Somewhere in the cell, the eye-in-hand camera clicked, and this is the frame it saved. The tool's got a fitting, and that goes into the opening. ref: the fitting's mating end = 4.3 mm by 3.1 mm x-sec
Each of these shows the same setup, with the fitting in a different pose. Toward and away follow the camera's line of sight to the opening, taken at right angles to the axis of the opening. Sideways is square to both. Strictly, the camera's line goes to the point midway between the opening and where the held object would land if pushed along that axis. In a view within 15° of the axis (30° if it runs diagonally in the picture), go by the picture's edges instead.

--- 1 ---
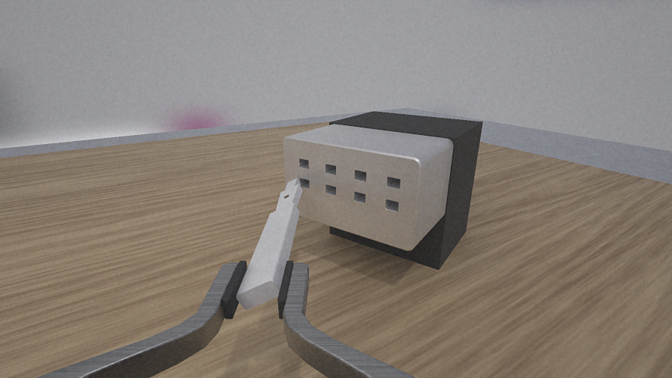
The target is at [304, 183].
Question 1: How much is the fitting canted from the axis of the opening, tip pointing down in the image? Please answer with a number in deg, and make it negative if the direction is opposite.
-16
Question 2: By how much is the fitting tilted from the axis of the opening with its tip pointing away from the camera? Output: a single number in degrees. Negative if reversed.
31
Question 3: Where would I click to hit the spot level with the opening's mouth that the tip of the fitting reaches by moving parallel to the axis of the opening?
[296, 182]

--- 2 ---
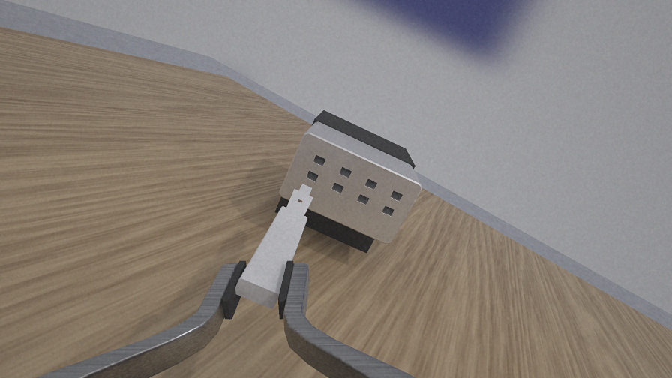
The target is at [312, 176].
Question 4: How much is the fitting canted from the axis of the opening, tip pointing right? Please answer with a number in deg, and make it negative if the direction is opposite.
0
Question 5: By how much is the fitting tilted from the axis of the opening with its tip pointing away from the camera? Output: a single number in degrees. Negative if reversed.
0
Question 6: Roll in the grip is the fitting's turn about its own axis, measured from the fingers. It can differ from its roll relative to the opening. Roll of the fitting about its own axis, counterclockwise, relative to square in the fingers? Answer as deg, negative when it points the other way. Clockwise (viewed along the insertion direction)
-24
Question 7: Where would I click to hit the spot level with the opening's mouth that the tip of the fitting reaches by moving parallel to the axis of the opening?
[312, 176]

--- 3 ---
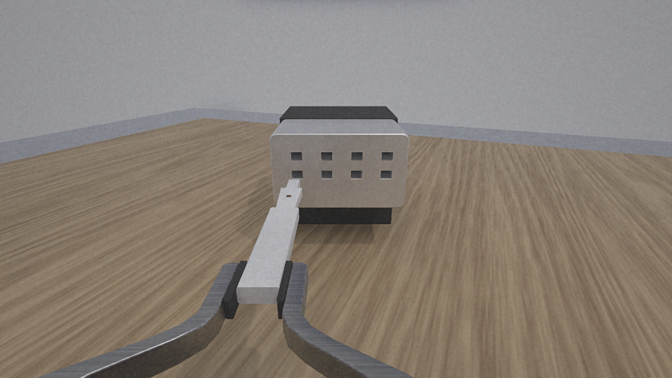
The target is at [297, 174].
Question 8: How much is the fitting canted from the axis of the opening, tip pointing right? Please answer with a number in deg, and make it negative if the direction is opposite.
0
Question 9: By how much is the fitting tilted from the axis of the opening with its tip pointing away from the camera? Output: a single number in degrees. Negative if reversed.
0
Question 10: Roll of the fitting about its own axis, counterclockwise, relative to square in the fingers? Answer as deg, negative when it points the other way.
0
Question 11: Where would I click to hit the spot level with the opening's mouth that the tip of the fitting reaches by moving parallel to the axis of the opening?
[297, 174]

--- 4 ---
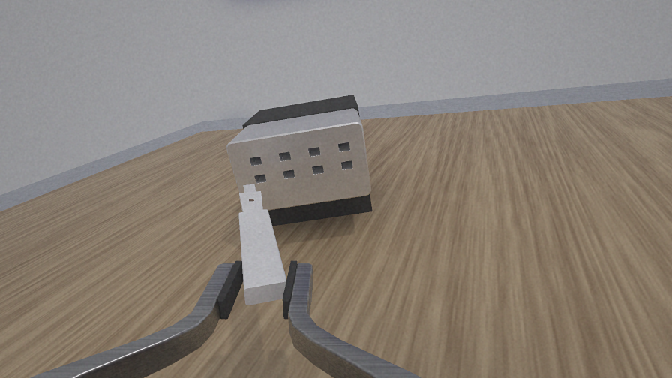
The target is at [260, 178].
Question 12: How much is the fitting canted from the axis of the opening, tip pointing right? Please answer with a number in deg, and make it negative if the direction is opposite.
-12
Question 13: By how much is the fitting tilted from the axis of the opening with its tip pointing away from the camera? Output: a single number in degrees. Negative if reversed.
11
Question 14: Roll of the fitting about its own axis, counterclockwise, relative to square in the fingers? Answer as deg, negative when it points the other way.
0
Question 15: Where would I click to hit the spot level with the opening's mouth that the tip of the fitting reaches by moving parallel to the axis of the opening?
[256, 175]

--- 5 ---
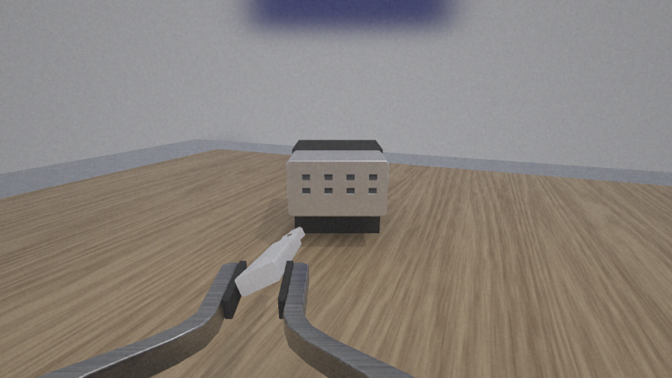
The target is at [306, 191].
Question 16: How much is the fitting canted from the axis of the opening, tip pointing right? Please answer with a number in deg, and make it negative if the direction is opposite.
5
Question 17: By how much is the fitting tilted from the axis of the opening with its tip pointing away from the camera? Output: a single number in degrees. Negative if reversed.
14
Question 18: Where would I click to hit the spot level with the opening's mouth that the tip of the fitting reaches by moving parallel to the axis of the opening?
[308, 191]

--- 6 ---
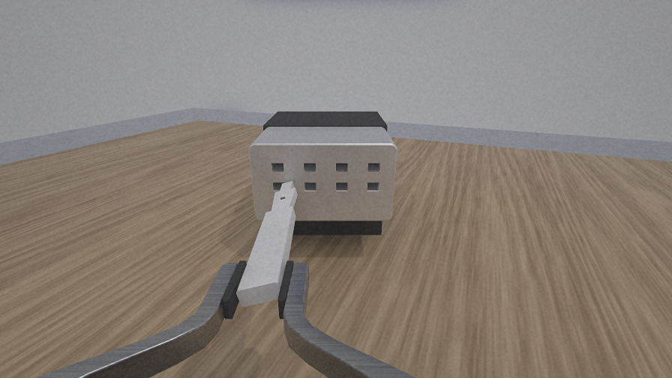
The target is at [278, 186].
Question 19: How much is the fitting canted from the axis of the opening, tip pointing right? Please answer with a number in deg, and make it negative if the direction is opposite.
-2
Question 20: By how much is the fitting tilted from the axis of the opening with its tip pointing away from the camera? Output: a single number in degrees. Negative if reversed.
2
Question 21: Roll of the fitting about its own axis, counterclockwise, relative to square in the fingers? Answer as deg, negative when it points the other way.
14
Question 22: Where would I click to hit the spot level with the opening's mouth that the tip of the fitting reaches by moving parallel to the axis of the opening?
[288, 184]

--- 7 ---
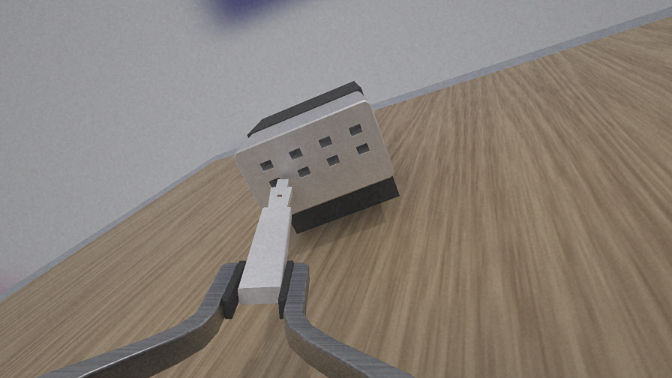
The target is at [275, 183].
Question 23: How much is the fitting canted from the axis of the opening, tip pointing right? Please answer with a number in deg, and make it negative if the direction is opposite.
-2
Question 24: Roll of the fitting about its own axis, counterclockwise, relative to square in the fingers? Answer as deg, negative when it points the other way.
0
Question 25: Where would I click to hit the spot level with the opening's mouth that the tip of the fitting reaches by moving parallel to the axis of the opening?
[284, 179]

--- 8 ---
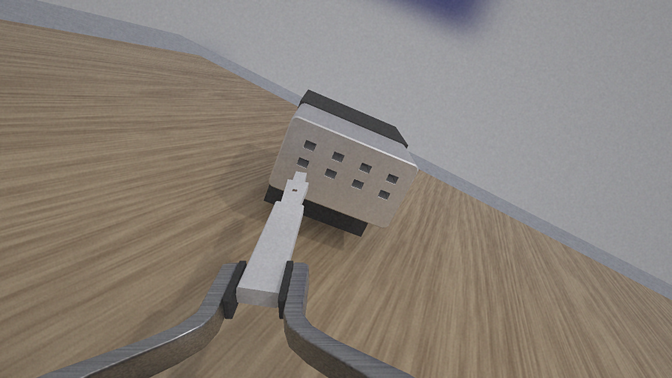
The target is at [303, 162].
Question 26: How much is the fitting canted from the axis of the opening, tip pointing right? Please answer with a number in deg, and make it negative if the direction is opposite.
1
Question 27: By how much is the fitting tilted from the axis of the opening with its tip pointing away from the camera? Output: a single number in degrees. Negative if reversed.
-2
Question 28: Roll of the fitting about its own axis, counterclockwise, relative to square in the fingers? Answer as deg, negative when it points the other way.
-9
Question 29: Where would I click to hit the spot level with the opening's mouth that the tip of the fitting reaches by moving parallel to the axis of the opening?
[303, 166]
